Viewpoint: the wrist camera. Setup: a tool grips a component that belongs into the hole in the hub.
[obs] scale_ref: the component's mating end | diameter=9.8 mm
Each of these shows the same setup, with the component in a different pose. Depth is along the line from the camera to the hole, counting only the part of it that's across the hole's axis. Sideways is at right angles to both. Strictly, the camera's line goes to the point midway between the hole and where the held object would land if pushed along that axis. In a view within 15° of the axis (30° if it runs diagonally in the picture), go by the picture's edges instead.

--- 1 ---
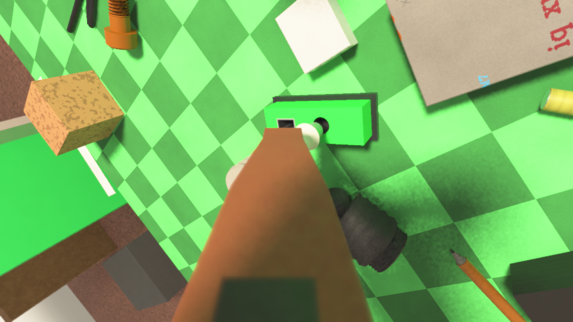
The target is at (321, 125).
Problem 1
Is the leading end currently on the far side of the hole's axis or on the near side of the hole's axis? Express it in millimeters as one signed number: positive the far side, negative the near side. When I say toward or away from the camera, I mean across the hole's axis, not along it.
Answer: 0

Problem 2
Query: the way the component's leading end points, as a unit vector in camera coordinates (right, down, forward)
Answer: [0.49, -0.41, 0.77]

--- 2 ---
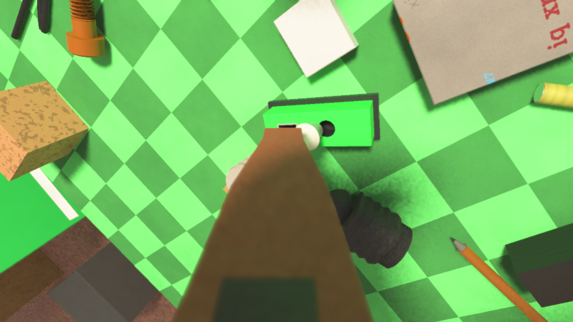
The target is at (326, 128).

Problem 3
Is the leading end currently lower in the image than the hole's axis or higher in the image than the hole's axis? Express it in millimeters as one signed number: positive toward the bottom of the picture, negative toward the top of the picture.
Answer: -1

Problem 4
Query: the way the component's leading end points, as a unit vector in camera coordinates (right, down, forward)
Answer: [0.49, -0.41, 0.77]

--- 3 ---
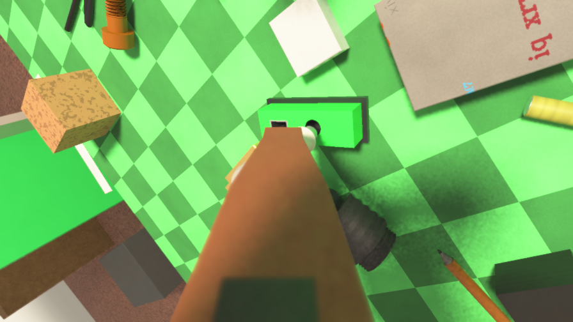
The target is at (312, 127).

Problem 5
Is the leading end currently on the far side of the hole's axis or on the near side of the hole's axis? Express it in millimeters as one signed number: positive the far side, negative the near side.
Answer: -1

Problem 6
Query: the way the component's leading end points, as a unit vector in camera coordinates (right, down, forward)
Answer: [0.40, -0.38, 0.83]

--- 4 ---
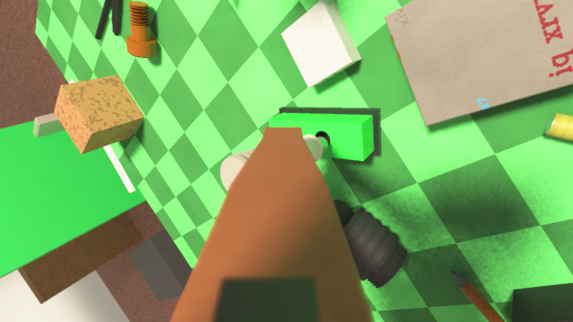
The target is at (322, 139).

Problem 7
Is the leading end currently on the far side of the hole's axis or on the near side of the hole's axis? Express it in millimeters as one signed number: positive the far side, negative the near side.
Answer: -2

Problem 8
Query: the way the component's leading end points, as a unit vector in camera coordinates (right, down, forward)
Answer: [0.58, -0.23, 0.78]

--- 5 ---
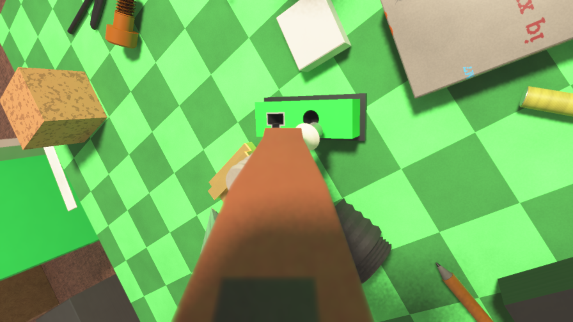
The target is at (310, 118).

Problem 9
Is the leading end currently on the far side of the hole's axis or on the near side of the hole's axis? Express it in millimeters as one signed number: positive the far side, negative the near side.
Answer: -5

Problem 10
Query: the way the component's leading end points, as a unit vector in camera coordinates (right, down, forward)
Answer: [0.49, -0.41, 0.77]

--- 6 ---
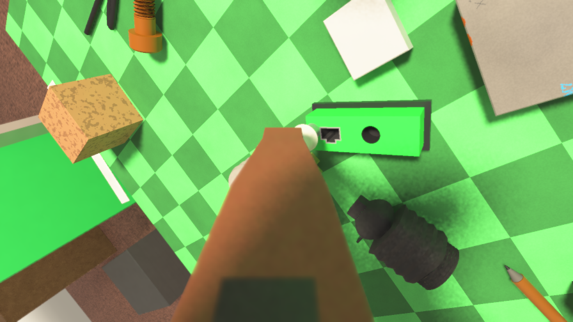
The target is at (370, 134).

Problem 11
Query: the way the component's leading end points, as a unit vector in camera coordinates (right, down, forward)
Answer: [0.45, -0.40, 0.80]

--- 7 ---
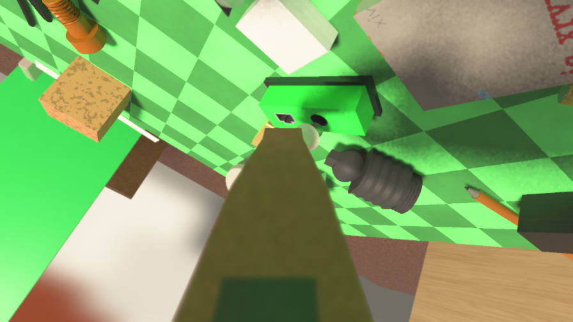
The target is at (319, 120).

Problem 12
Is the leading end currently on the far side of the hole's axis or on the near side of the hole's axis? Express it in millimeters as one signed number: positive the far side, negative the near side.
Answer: 2

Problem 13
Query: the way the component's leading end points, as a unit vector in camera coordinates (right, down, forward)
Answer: [0.49, -0.41, 0.77]

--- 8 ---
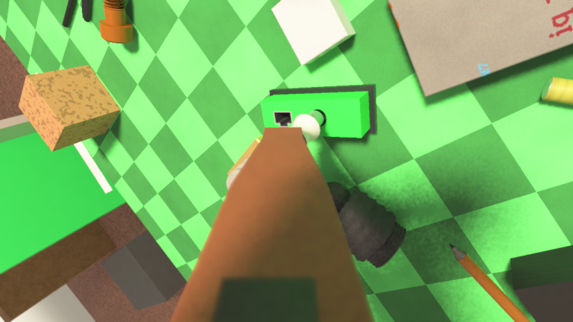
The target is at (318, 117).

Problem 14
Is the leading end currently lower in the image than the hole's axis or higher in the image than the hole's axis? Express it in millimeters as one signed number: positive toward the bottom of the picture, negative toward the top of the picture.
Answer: -2

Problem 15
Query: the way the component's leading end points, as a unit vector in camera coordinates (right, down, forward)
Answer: [0.49, -0.52, 0.70]
